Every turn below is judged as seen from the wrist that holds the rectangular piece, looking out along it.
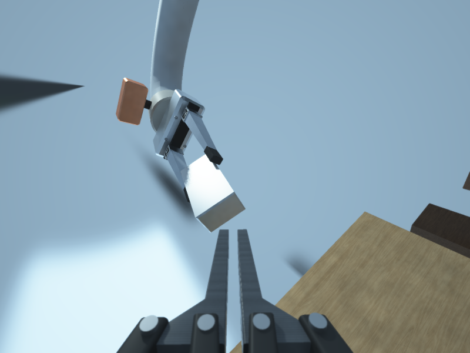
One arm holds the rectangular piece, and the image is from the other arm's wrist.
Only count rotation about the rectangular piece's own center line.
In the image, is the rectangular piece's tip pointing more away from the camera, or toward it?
toward
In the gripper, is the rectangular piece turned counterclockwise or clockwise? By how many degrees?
32° counterclockwise
